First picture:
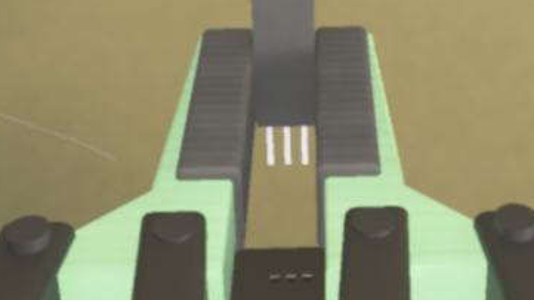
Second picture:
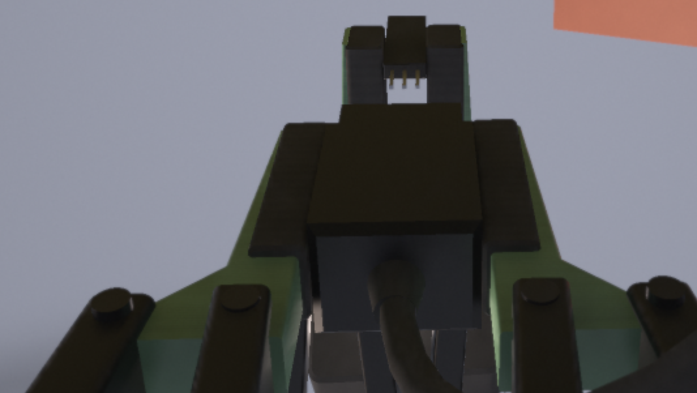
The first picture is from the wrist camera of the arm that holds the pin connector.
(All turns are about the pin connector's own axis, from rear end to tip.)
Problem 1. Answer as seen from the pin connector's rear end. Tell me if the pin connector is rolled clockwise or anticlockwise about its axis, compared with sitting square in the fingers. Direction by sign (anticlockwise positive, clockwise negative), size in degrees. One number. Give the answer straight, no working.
0
